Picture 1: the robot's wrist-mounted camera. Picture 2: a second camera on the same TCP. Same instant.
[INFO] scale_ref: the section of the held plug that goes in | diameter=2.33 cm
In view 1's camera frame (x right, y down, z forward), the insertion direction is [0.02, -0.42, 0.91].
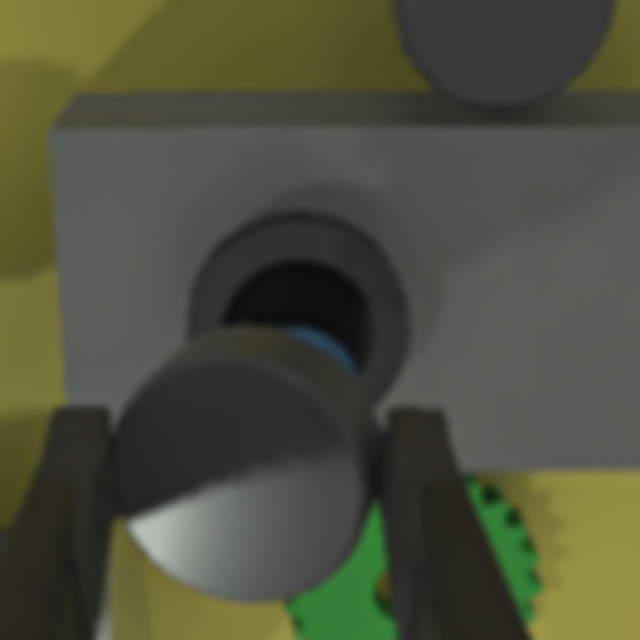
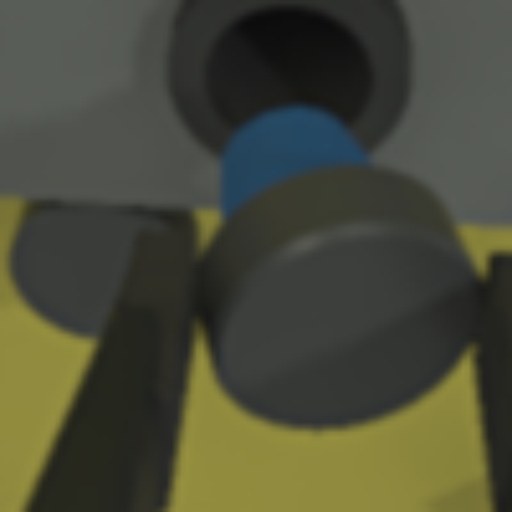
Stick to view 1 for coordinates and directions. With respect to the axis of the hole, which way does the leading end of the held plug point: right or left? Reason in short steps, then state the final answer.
Leading end at [298, 390]
30 mm back along its center line: [241, 475]
If it were straight, that would be at [306, 481]
The difference has a component of 64.6 px left
At about 8.25 px/mm, that's 64.6 / 8.25 = 7.8 mm
Its tail end leans asin(7.8 / 30) = 15° that way, so its leading end points right
Answer: right
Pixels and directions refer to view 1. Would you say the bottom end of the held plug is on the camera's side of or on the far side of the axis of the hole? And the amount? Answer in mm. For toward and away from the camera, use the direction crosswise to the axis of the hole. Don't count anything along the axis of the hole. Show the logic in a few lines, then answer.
View 1: leading end at [298, 390], hole at [297, 334]
View 2: leading end at [287, 165], hole at [288, 79]
Let g be the gap along the axis, d the offset away from view 1's camera, and s the offset to the right in view 1
s ≈ -0.7 mm
In view 1 it looks 7.8 mm out along the axis: 0.32 g + 0.95 d + 0.01 s = 7.8
In view 2 it looks 11.1 mm out along the axis: 0.54 g - 0.83 d + 0.11 s = 11.1
Solving: g = 22.0 mm, d = 0.8 mm
Answer: 0.8 mm to the far side
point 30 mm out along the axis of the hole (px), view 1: [305, 406]
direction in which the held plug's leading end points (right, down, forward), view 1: [0.29, -0.39, 0.87]
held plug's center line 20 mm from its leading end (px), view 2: [324, 264]
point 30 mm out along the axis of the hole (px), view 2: [279, 209]
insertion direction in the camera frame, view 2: [0.03, -0.67, 0.74]
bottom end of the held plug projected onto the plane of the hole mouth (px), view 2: [293, 75]
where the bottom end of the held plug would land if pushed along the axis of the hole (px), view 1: [293, 339]
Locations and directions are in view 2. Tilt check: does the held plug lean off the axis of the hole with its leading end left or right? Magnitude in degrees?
15° left
